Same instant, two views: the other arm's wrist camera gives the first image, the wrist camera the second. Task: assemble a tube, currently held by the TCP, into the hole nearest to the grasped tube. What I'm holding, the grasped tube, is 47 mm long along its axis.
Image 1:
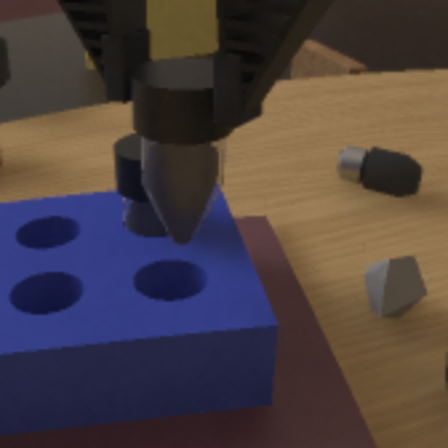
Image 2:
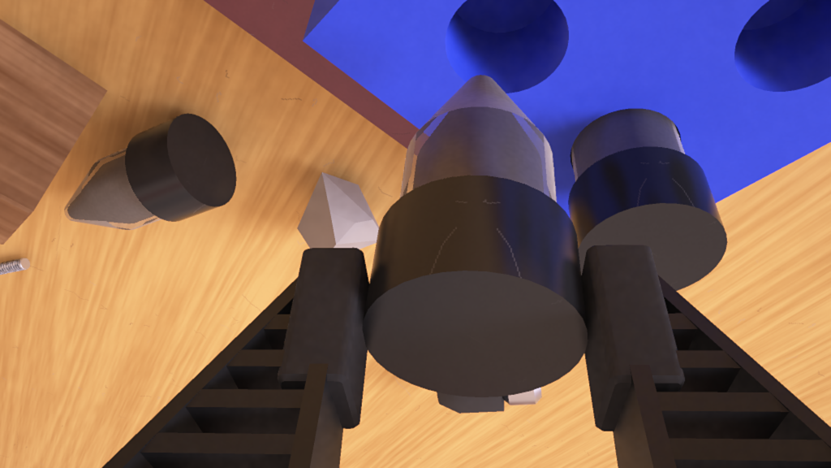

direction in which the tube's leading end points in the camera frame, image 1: [-0.03, 0.72, 0.69]
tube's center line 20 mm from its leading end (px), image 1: [183, 173]
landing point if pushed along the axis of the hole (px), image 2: [479, 41]

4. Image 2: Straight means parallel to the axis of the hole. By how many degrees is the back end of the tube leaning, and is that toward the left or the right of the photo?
2°, toward the left.

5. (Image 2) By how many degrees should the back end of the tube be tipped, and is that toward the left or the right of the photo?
2°, toward the right.
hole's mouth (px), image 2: [506, 42]
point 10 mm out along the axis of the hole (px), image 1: [169, 248]
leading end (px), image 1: [182, 242]

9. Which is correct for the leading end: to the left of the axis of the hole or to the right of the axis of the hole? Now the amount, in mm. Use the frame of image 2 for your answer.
left, 4.5 mm

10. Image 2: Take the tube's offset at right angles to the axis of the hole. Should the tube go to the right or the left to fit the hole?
It should go to the right.
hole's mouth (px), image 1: [170, 279]
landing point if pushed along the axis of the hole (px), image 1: [183, 285]

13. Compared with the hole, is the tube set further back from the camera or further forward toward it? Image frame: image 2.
Further forward

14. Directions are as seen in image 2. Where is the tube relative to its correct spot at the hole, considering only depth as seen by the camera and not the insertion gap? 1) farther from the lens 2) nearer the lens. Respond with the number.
2
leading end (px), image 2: [480, 88]
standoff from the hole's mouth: 13.5 mm
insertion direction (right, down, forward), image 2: [0.05, -0.74, 0.67]

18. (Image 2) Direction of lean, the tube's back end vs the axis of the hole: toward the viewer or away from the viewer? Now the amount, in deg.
toward, 1°
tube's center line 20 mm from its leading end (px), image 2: [478, 175]
